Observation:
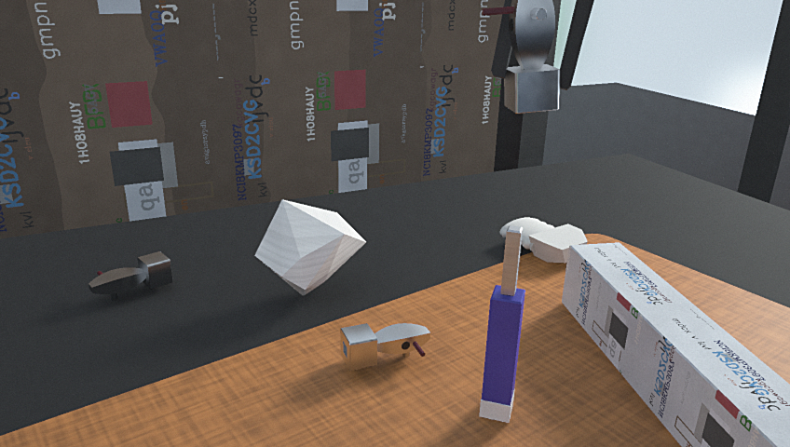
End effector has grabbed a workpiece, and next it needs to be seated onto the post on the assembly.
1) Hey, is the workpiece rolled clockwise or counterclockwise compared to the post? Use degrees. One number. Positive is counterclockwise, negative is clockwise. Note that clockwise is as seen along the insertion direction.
23.5
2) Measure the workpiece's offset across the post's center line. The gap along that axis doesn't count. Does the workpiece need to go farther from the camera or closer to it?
Farther from the camera, by 4.4 mm.
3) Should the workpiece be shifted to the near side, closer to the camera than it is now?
No
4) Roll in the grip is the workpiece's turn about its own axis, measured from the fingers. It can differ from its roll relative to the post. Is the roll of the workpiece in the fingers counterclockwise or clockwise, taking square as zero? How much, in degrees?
counterclockwise, 23.0°
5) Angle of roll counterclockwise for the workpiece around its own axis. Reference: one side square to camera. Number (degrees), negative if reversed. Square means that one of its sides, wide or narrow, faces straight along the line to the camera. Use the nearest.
17.2
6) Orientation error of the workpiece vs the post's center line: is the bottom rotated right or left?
right
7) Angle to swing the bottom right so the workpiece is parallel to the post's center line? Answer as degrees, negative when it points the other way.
-5.4
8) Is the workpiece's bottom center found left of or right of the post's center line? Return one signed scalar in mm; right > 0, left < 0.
1.3
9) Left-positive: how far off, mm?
-1.3 mm
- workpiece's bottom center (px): [530, 107]
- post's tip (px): [514, 228]
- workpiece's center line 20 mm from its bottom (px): [531, 44]
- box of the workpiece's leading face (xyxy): [503, 101, 559, 114]
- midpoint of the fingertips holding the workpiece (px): [529, 82]
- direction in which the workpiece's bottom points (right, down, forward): [0.07, 0.93, 0.36]
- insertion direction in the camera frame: [-0.02, 0.92, 0.38]
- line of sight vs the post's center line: 67.9°
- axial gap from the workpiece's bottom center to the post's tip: 44.2 mm
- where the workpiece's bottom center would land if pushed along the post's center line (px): [517, 233]
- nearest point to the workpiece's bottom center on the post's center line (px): [527, 104]
